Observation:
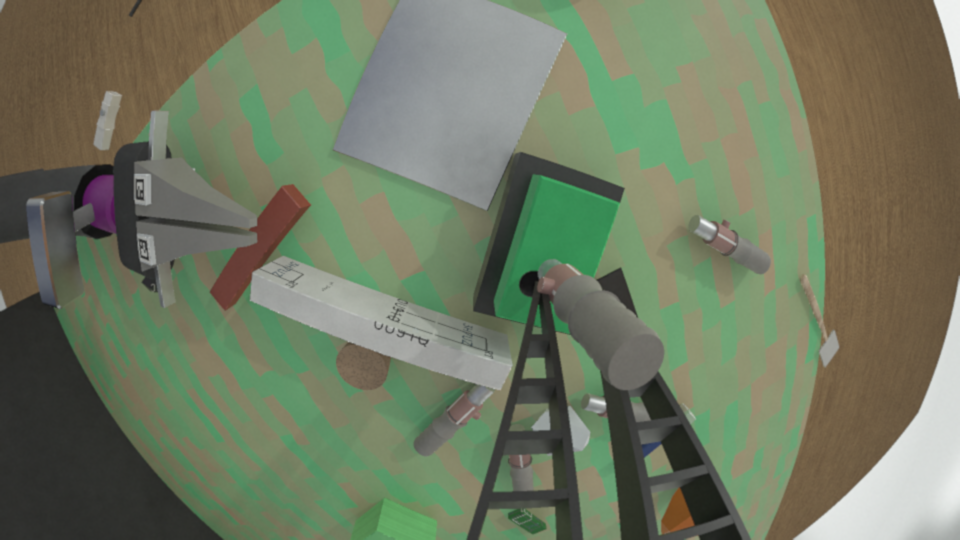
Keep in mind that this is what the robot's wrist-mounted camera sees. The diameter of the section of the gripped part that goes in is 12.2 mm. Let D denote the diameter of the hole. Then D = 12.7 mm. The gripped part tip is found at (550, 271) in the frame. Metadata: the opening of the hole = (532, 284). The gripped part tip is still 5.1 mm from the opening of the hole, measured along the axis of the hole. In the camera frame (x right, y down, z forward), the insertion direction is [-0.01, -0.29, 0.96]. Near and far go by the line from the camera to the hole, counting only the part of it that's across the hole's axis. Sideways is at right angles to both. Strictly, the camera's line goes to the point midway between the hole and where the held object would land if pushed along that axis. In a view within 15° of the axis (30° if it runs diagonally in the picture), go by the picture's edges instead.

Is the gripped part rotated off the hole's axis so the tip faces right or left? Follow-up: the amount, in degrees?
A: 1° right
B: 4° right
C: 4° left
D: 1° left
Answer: C

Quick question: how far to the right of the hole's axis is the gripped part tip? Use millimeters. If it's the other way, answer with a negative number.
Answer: 10

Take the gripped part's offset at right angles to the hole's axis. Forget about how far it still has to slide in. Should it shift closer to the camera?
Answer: No

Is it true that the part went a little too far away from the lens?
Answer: No

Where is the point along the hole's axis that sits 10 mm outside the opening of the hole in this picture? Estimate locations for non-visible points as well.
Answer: (536, 291)

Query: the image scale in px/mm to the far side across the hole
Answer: 2.0

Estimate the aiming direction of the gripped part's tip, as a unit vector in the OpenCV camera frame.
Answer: [-0.10, -0.28, 0.95]

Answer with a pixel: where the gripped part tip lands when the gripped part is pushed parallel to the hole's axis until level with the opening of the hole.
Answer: (548, 268)
